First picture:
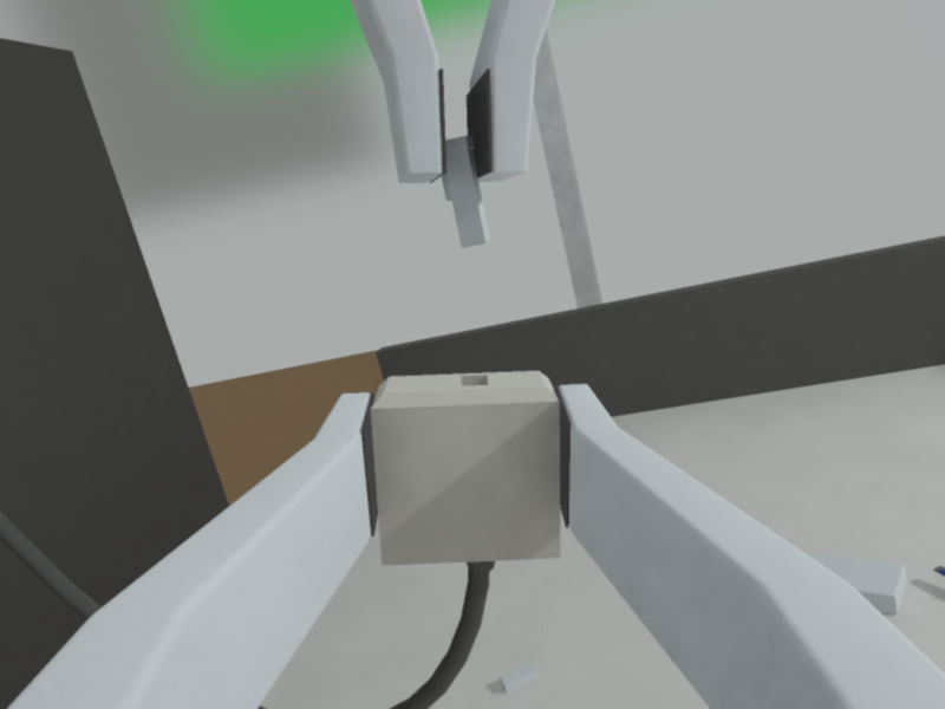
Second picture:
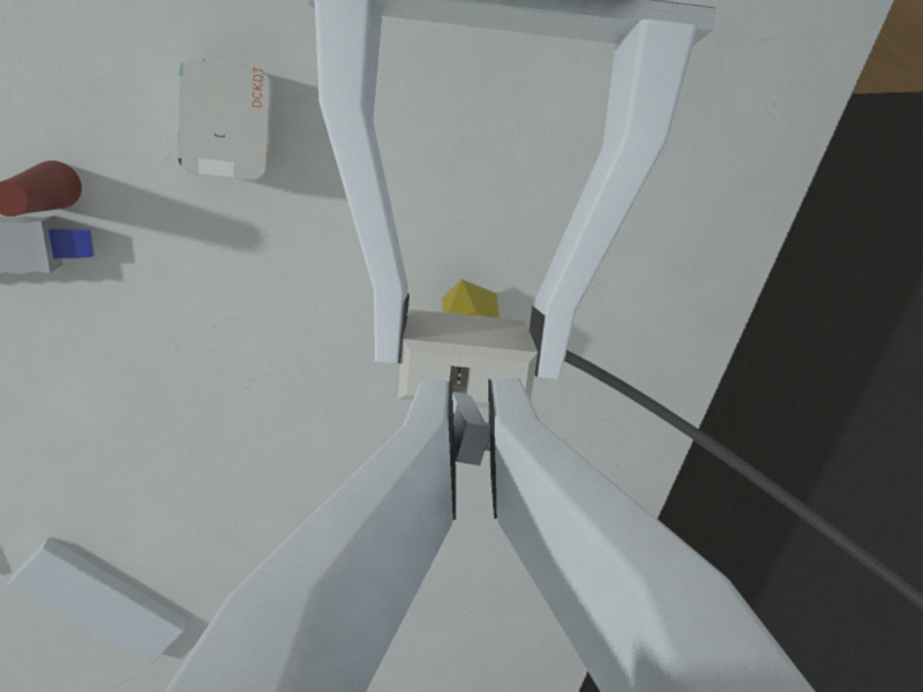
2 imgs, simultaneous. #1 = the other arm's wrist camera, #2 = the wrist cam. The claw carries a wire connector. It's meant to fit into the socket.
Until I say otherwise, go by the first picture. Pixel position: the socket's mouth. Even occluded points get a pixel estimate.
[474, 380]

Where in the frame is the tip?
[476, 243]

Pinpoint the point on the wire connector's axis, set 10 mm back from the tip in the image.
[465, 189]

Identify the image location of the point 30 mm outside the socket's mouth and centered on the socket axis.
[468, 225]

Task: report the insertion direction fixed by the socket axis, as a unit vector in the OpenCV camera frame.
[0.03, 0.97, 0.23]

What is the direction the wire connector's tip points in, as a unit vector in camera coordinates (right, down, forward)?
[0.20, 0.95, 0.23]

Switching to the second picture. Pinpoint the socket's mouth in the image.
[459, 380]

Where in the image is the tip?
[457, 407]

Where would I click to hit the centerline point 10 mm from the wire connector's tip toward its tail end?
[465, 426]

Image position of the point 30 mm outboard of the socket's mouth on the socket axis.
[461, 427]

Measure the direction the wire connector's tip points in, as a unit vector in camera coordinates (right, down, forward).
[-0.18, -0.30, 0.94]

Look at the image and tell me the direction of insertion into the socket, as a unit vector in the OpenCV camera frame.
[-0.02, -0.29, 0.96]

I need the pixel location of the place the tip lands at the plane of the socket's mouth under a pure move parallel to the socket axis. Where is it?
[456, 368]

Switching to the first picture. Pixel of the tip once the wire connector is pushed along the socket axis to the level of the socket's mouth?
[480, 384]

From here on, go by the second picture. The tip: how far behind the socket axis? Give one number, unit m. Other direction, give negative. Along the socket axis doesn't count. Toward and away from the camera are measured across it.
-0.0033

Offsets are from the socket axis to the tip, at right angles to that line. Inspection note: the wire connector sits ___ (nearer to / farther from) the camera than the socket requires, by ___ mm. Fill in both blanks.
Nearer to, 3.3 mm

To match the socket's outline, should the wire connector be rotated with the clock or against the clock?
against

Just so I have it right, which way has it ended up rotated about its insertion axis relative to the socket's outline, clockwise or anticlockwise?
Clockwise

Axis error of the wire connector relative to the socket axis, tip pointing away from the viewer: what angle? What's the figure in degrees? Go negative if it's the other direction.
-1.2

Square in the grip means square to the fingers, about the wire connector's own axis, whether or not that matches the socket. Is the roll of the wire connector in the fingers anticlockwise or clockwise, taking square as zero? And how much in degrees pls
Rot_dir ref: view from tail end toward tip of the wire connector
clockwise, 17.6 deg

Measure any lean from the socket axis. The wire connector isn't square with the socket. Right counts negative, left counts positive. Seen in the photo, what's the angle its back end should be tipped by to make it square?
9.3°

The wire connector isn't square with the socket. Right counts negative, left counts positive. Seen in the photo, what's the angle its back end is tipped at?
-9.3°
